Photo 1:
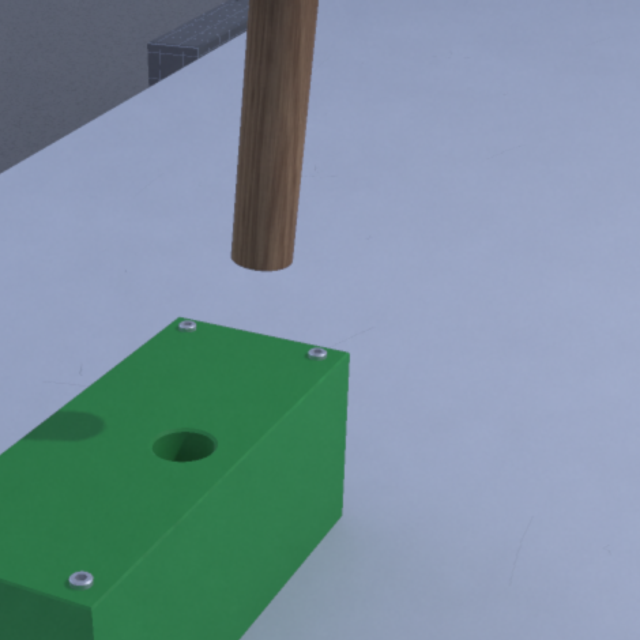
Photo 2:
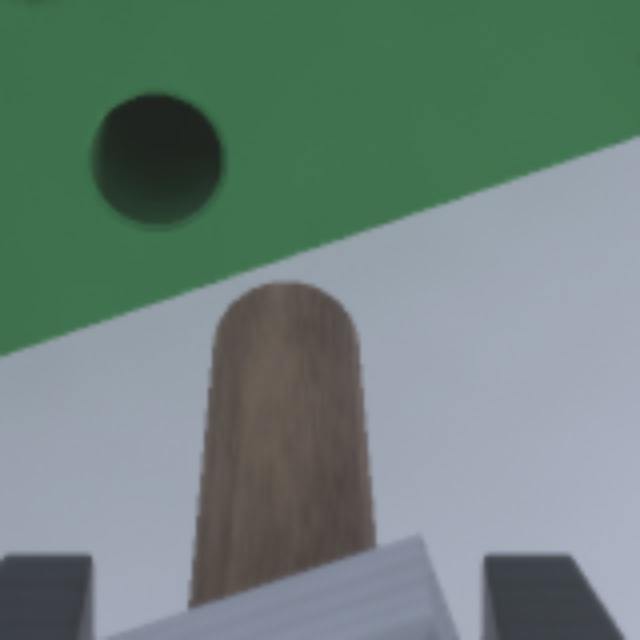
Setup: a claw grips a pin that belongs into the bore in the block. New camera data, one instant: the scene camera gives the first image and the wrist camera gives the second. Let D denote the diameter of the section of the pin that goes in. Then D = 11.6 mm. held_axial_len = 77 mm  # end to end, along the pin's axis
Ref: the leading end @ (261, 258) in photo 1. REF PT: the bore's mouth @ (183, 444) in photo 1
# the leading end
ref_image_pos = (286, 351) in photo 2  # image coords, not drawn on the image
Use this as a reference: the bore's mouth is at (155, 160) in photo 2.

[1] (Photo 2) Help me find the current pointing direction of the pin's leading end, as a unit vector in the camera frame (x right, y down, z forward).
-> [0.00, -0.28, 0.96]
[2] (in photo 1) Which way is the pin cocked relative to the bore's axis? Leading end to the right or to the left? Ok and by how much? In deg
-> 4° left
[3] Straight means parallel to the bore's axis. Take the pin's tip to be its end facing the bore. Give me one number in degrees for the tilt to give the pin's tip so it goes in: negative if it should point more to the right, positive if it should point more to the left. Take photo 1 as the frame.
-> -4°
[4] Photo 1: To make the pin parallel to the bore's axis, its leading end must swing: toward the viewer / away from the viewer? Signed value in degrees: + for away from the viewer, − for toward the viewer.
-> -2
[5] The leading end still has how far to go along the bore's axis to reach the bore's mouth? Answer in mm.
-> 38 mm
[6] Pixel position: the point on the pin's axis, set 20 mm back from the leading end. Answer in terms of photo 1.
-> (270, 152)
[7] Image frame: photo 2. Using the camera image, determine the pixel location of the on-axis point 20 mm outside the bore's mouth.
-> (136, 202)
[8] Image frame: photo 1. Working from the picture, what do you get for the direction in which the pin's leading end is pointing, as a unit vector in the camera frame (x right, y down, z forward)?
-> [-0.05, 0.81, 0.58]
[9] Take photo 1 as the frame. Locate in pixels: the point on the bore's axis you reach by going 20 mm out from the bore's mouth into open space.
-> (180, 353)
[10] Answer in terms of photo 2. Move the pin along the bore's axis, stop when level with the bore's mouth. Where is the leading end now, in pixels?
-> (297, 247)
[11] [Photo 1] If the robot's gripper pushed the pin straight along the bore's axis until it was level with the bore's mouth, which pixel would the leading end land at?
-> (260, 436)
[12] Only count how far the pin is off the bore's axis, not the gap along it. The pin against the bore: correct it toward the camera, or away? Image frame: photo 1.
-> toward the camera
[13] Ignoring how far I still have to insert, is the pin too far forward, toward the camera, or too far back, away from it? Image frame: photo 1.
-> It's too far back.
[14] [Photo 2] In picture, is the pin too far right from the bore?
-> Yes
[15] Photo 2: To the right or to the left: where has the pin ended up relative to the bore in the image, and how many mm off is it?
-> To the right, 13 mm
